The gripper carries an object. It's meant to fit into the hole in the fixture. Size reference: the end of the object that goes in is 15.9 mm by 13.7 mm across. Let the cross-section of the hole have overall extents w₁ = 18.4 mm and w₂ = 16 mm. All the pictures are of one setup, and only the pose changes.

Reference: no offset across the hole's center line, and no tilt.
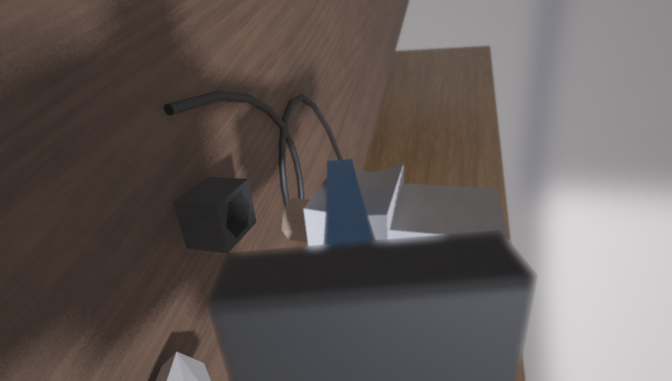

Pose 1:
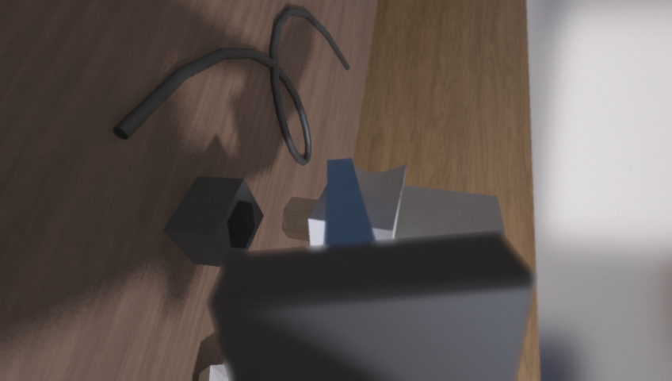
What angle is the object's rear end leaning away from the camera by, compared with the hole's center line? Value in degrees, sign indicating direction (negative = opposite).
4
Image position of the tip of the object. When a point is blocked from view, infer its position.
(289, 217)
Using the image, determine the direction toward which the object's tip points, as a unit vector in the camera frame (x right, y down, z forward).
[-0.97, -0.11, 0.23]

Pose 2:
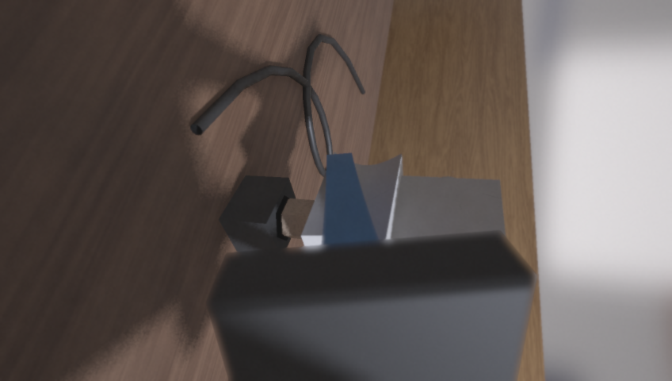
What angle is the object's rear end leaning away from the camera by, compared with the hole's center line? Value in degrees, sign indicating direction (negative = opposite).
0
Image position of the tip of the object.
(289, 218)
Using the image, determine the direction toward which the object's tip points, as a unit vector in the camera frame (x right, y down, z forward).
[-0.96, -0.05, 0.29]

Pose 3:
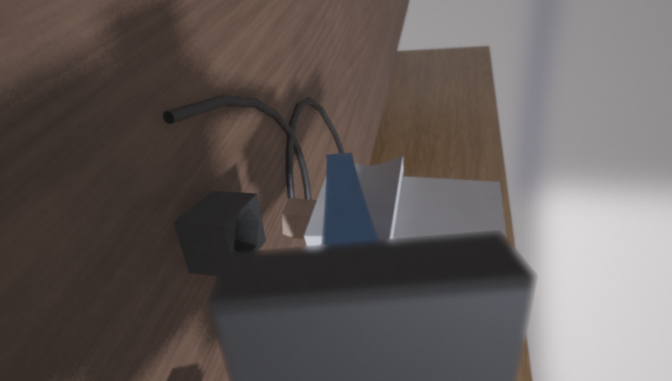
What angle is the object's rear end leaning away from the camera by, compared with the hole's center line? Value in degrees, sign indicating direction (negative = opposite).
1
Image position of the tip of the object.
(289, 218)
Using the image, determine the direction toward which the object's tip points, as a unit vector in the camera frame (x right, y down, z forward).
[-0.96, -0.06, 0.26]

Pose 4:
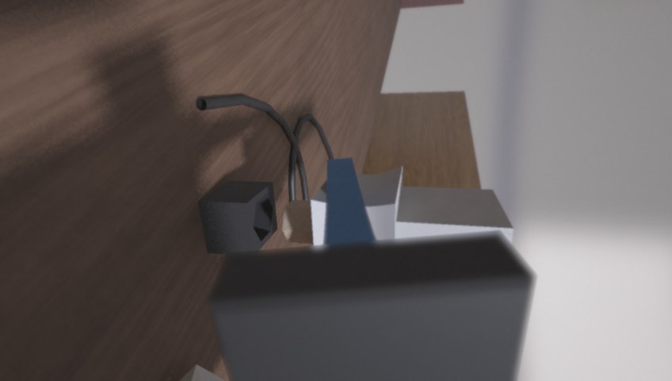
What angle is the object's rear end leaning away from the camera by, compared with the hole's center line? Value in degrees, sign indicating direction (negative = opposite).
0
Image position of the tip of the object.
(289, 220)
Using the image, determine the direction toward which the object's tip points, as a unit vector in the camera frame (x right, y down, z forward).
[-0.97, -0.03, 0.22]

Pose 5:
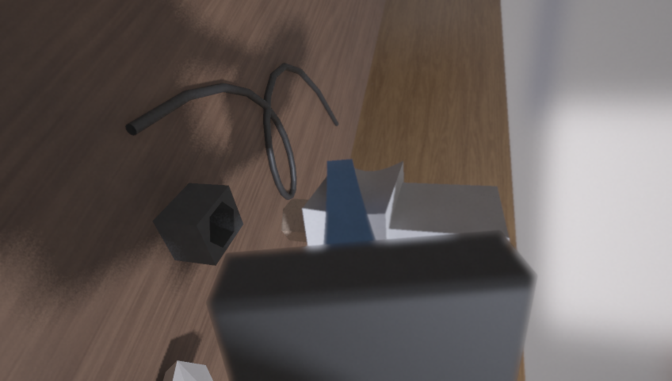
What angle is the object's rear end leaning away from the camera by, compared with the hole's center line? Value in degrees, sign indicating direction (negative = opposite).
-1
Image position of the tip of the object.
(289, 219)
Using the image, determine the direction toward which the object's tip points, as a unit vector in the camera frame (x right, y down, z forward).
[-0.95, -0.04, 0.30]

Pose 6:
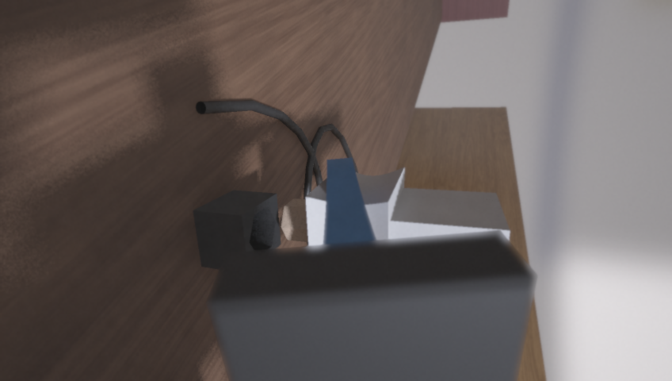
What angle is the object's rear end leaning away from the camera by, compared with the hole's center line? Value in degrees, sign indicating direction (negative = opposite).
2
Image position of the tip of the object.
(289, 219)
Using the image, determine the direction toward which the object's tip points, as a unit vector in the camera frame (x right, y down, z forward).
[-0.96, -0.05, 0.29]

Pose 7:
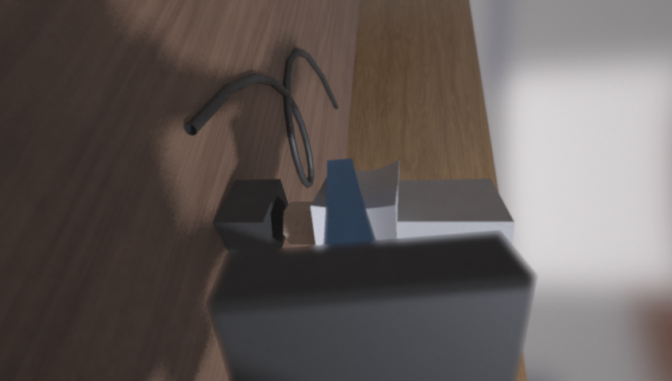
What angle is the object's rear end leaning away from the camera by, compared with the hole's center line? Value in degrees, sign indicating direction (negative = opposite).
0
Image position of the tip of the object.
(289, 222)
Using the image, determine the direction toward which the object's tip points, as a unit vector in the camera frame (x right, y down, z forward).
[-0.98, 0.02, 0.21]
